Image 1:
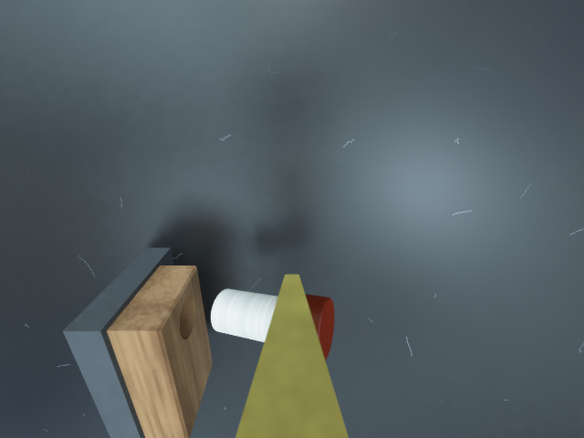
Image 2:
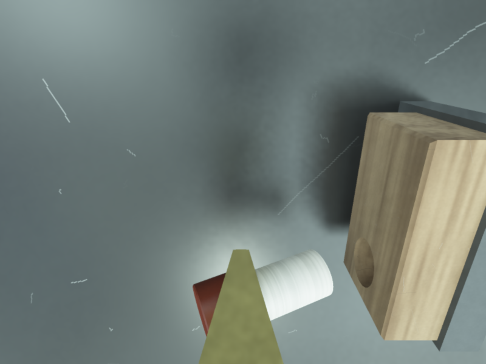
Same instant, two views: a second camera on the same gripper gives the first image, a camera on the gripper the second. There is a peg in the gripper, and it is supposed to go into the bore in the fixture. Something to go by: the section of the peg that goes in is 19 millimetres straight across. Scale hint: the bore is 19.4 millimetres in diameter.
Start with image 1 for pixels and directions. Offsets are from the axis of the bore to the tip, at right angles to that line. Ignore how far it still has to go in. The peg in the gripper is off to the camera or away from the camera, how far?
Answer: To the camera, 3.4 mm.
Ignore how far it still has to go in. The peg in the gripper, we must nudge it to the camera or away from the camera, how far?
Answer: Away from the camera, 3.4 mm.
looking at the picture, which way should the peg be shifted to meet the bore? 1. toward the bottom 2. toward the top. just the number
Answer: 1
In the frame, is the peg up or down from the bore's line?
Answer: It's up from the line in the frame.
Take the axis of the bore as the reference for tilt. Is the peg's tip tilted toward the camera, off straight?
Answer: No.
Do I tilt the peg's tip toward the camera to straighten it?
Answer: Yes.
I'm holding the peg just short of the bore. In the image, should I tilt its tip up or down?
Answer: Down
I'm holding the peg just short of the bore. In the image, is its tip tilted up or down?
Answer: Up
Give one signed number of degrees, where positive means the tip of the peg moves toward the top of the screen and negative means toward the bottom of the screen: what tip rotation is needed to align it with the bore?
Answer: -8.8
